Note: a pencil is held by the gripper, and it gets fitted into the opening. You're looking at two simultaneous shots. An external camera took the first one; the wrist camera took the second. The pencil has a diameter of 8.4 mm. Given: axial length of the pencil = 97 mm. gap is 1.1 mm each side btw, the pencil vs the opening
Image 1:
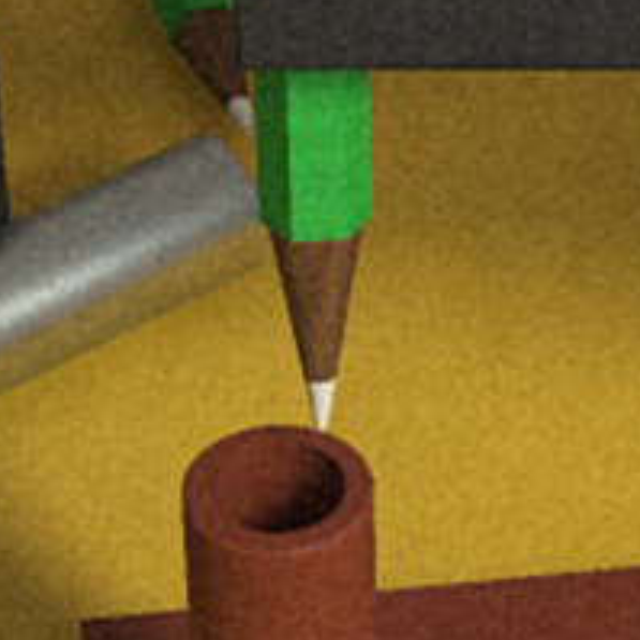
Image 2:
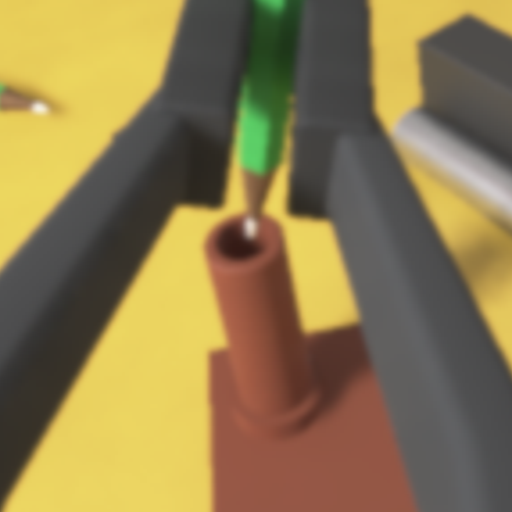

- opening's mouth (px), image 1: x=277, y=486
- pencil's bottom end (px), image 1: x=321, y=426
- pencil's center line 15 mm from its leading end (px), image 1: x=316, y=249
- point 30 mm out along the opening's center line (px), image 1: x=266, y=179
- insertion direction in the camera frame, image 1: [-0.02, 0.73, 0.68]
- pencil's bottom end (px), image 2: x=251, y=235
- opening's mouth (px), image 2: x=243, y=239
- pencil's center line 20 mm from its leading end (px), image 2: x=261, y=145
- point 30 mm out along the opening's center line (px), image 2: x=213, y=105
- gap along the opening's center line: 4.1 mm
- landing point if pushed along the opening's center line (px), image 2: x=255, y=252
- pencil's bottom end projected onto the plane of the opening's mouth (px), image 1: x=322, y=465
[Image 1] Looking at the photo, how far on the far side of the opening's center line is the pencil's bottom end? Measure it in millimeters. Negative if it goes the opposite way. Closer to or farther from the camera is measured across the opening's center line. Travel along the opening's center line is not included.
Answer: 2.1
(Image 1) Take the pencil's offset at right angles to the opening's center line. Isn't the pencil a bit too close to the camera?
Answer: No
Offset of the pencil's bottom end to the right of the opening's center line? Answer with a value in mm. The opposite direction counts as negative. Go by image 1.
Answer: 3.5
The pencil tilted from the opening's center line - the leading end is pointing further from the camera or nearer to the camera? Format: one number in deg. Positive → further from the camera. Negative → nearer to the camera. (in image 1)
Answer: -14
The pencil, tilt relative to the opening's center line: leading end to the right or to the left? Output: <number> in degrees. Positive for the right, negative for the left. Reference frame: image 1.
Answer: 0
